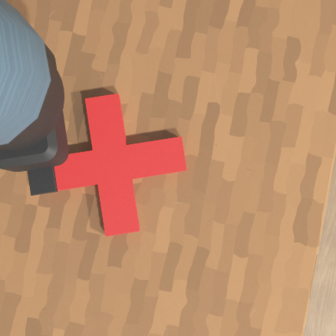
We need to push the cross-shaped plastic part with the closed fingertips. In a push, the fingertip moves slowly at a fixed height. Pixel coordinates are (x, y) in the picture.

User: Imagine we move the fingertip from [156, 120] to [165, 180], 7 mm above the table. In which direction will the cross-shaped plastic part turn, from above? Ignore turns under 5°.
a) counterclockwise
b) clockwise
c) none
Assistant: b

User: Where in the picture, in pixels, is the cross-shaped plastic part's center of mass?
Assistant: [112, 165]

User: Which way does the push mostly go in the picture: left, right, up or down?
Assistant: down
